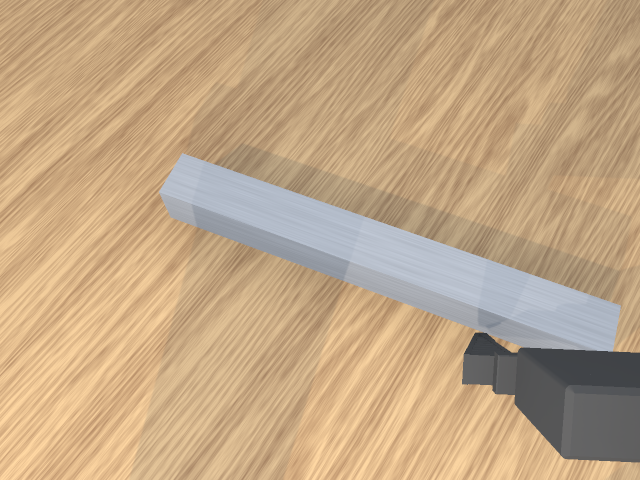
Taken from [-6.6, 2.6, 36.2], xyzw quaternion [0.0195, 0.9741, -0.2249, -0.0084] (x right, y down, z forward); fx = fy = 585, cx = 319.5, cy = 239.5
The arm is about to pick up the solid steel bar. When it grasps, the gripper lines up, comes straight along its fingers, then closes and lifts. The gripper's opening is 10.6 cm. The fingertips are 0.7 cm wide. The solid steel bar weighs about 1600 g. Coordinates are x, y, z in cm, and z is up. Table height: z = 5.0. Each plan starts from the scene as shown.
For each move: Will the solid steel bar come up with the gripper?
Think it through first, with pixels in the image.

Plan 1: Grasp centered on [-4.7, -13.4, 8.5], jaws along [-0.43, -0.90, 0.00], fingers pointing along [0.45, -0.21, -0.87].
Open fingertips: [225, 283] and [308, 127]
Their height above the table: 3.5 cm
Way in: clear.
Between the pads: nothing. They close 0.4 cm short of it.
Answer: No.

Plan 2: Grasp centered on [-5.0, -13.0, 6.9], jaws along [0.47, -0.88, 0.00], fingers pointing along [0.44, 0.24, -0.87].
Open fingertips: [233, 153] and [323, 297]
Their height above the table: 1.9 cm
Way in: clear.
The fingers overlap it by 1.4 cm from their tips.
They meet a corner or a slope.
That's too steep for friction to hold.
Answer: No.
